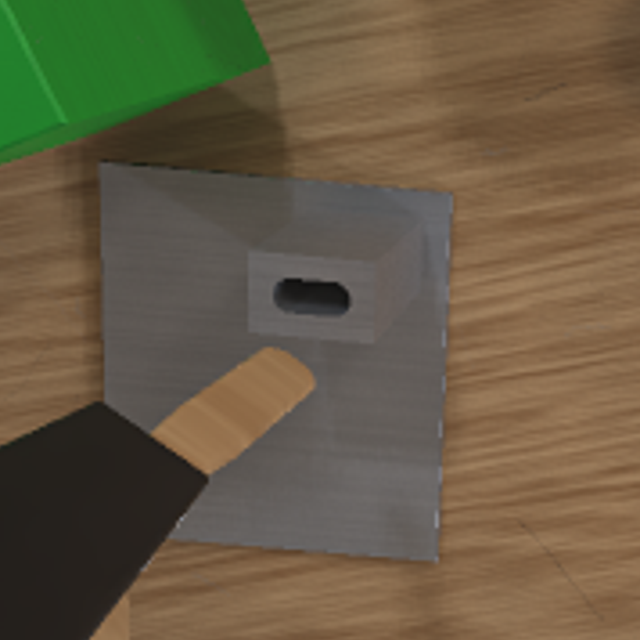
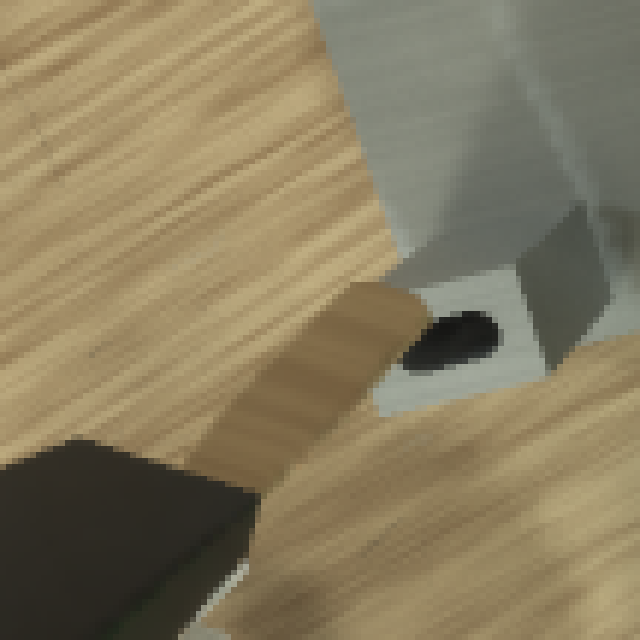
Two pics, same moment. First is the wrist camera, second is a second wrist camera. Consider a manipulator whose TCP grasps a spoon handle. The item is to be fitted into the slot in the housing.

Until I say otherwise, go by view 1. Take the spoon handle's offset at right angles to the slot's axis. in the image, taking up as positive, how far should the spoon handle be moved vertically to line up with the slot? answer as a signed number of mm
+9 mm
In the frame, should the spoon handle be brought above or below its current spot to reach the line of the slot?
Above
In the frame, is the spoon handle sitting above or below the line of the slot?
Below
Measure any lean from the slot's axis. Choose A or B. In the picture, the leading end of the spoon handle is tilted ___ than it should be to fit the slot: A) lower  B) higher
A
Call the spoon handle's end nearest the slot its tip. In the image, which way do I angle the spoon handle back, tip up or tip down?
Tip up
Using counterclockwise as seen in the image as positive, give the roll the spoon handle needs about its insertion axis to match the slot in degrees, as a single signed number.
33
